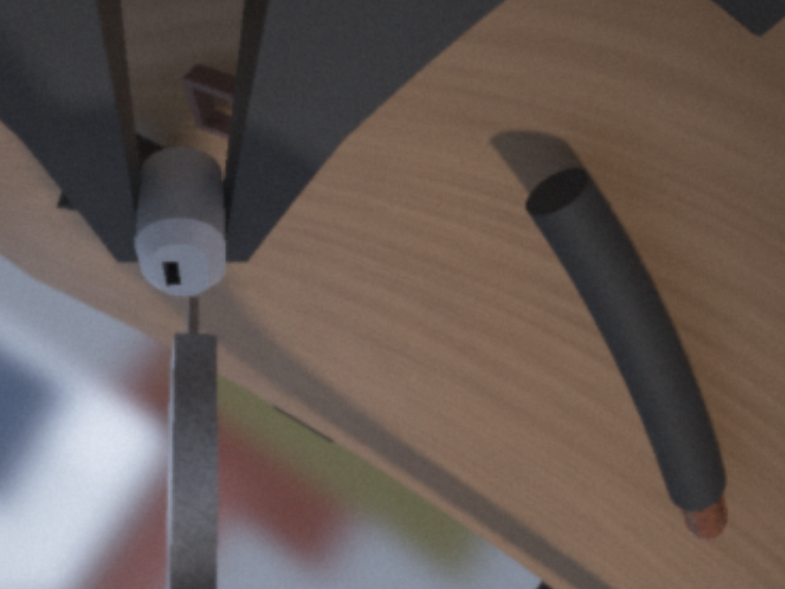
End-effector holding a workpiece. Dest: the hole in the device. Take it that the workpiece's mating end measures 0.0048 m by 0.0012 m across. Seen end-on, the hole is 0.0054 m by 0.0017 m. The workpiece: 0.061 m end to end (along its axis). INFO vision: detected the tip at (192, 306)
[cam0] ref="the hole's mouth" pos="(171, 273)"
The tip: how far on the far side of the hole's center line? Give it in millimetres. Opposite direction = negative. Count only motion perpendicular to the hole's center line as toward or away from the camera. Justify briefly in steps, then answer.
Tip at (192, 306), hole at (171, 273)
Gap along the axis ≈ 7.1 mm
Pushed straight in, it lands at (192, 261)
Its miss has a component of 12.9 px towards the camera
Scale that way ≈ 4.26 px/mm
Offset = 12.9 / 4.26 = 3.0 mm
=> -3.0
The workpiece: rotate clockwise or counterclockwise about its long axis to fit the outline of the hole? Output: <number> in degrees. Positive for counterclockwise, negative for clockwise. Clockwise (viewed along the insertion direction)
8
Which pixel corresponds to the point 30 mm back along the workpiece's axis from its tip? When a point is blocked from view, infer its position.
(190, 550)
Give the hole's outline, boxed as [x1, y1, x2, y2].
[163, 262, 180, 284]
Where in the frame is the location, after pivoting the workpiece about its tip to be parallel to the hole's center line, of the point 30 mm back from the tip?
(190, 550)
